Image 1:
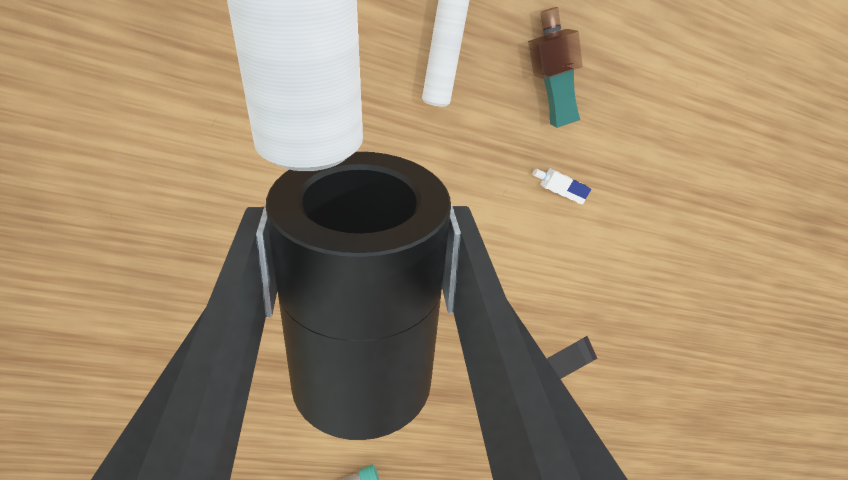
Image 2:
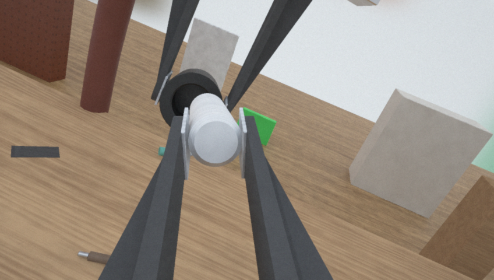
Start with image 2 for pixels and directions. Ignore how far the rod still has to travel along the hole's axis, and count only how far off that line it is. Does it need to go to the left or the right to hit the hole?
left
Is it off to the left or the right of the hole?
right
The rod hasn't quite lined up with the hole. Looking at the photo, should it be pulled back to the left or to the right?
It should be pulled back to the left.
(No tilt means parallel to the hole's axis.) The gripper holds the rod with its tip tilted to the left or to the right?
The tip is tilted to the left.
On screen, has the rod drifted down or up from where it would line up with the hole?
Down
